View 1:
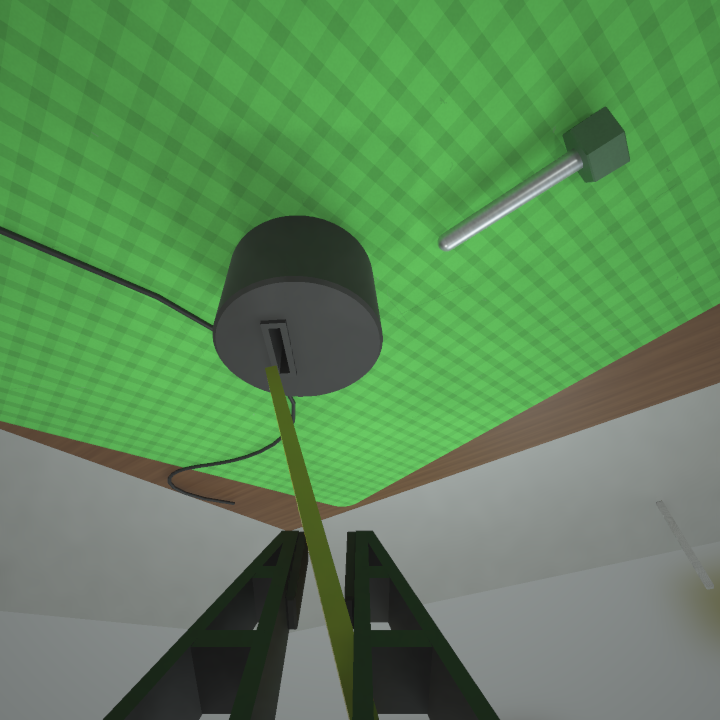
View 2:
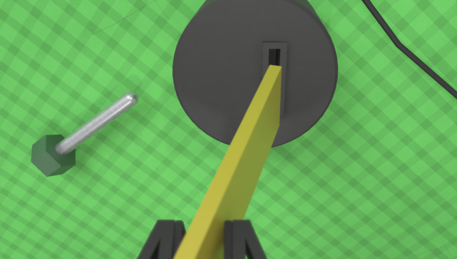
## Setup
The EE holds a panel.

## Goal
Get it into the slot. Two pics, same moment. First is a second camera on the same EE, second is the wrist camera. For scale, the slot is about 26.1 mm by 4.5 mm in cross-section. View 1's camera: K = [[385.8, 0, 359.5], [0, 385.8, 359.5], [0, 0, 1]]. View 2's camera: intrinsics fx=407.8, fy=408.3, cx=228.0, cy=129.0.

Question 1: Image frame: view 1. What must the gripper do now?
Tilt the panel's tail end 12 degrees to the left and 17 degrees further from the camera, pivoting on its tip. Shift the panel 1.3 mm nearer to the camera. Then push it straight in.
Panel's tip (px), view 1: [276, 394]
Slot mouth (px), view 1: [279, 352]
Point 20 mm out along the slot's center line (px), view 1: [276, 391]
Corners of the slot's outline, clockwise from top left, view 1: [268, 328], [280, 328], [290, 373], [279, 373]
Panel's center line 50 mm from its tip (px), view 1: [305, 505]
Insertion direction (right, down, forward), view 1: [-0.07, -0.74, 0.67]
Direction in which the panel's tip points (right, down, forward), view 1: [-0.32, -0.52, 0.79]
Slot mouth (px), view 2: [273, 80]
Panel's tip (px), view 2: [275, 96]
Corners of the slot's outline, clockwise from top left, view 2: [268, 48], [280, 48], [277, 110], [267, 110]
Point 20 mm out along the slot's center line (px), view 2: [275, 99]
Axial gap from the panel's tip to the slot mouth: 20.4 mm
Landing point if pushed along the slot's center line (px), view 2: [273, 77]
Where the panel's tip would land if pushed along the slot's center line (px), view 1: [280, 354]
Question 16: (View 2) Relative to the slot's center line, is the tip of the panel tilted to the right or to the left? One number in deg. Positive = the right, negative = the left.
17
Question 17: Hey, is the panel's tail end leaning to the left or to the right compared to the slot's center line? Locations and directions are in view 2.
Left
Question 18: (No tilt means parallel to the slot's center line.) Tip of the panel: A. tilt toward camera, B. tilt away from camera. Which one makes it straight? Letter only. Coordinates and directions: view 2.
B
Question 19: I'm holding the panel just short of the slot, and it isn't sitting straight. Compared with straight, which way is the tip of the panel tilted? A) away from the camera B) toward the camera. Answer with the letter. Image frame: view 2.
B
